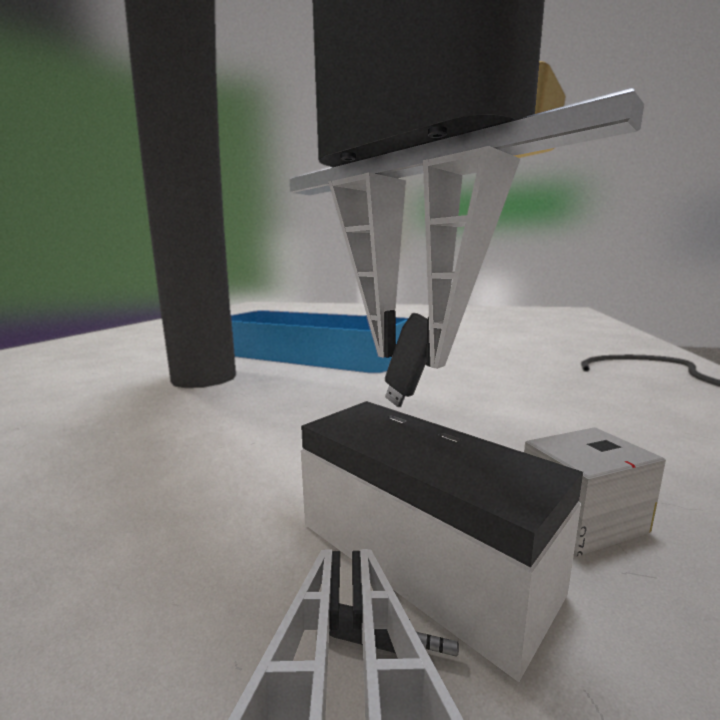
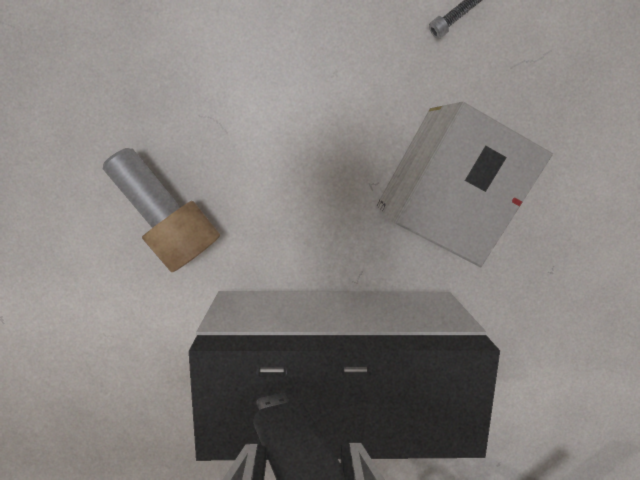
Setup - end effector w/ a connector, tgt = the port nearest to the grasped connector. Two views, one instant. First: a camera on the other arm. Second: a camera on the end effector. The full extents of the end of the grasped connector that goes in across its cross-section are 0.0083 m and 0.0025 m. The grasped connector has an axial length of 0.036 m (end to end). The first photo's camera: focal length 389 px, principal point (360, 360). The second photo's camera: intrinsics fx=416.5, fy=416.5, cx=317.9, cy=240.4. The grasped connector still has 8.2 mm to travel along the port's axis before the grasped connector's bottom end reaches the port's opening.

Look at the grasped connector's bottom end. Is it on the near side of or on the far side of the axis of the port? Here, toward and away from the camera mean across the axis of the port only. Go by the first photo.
near side
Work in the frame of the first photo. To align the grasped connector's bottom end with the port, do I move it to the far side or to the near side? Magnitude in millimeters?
2.6 mm to the far side
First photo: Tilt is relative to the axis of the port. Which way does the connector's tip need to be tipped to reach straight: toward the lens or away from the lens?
Toward the lens, by 13°.
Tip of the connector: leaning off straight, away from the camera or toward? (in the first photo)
Away
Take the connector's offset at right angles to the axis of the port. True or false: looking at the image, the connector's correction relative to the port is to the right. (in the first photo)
True
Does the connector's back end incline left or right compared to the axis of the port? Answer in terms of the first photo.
right
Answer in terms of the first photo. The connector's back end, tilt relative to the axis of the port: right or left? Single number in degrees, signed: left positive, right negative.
-17
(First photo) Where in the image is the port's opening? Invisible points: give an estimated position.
(396, 418)
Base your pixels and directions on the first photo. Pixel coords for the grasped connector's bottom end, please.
(393, 401)
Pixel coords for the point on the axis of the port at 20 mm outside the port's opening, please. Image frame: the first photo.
(397, 371)
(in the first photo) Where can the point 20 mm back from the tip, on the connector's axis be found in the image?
(409, 358)
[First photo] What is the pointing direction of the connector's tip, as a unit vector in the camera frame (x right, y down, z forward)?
[-0.26, 0.85, 0.46]
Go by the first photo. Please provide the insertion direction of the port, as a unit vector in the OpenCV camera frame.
[0.01, 0.97, 0.25]
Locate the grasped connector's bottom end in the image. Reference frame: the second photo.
(270, 398)
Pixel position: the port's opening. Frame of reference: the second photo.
(271, 372)
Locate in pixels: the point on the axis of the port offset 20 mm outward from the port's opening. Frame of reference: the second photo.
(265, 418)
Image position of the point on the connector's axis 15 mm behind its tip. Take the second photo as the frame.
(289, 433)
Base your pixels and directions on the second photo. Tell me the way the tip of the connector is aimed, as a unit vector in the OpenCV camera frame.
[-0.39, -0.21, 0.90]
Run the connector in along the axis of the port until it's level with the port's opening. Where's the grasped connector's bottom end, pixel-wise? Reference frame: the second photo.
(273, 381)
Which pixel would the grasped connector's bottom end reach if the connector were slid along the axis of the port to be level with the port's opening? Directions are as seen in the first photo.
(392, 421)
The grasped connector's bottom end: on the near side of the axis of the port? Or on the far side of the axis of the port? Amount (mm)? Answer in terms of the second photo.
2.9 mm to the far side
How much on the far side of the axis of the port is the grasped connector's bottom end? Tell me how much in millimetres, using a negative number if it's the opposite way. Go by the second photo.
2.9
